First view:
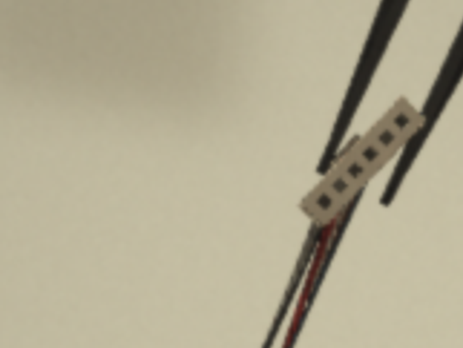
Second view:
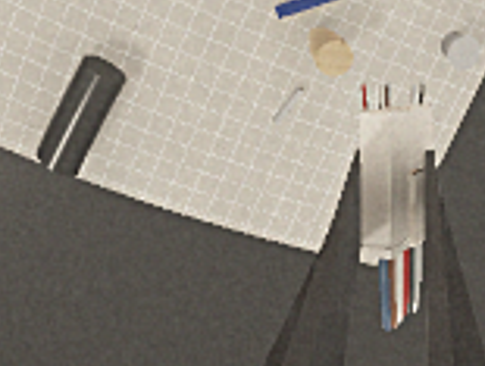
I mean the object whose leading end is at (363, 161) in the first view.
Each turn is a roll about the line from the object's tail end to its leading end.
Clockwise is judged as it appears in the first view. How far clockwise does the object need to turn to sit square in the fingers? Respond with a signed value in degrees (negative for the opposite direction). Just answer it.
-18
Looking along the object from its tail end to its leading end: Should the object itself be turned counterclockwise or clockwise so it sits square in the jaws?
clockwise
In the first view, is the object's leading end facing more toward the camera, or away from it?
toward
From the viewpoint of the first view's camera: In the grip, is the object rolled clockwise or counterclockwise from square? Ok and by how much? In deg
clockwise, 18°
